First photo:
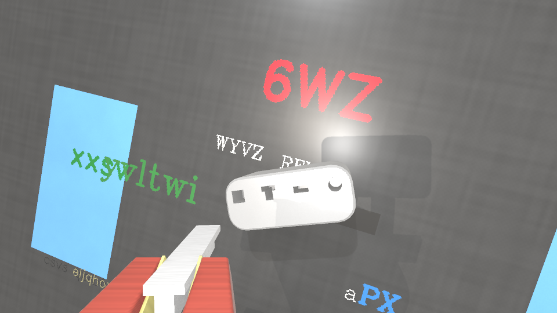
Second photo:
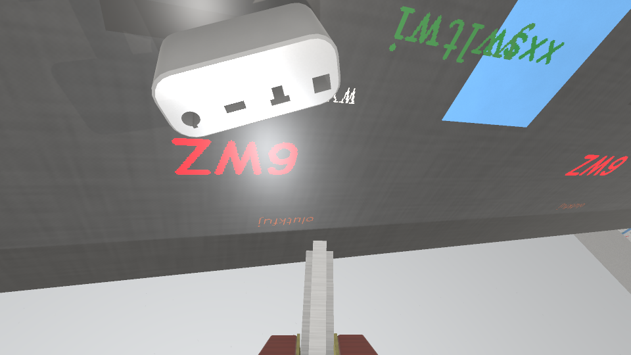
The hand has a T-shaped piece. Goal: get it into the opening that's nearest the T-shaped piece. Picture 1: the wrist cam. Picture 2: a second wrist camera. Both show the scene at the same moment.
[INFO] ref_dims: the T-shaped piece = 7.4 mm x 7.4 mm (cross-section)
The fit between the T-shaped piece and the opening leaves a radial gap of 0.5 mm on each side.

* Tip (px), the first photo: [208, 236]
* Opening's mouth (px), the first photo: [268, 193]
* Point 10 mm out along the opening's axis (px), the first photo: [263, 196]
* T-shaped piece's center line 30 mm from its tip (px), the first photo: [176, 286]
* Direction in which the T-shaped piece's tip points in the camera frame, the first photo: [-0.04, -0.04, 1.00]
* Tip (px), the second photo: [319, 247]
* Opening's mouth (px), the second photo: [278, 95]
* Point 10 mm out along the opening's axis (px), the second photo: [282, 108]
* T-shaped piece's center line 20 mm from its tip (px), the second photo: [317, 327]
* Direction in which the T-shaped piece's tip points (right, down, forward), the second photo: [0.03, -0.74, 0.67]
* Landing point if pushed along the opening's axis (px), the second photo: [275, 96]
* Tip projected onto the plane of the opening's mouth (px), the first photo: [271, 192]

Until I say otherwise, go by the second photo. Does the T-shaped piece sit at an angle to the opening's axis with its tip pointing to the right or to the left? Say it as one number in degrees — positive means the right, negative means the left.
+16

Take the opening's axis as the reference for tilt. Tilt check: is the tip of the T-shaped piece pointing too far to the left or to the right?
right

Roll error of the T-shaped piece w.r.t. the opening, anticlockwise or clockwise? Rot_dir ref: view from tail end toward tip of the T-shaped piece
Clockwise

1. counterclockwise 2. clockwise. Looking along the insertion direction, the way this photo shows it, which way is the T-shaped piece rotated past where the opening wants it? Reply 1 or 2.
2

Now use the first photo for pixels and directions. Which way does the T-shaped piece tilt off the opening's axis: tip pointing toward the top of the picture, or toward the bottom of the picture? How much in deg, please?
Down, 1°

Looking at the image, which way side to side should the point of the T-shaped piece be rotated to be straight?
Right

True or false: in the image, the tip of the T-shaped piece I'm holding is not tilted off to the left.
False
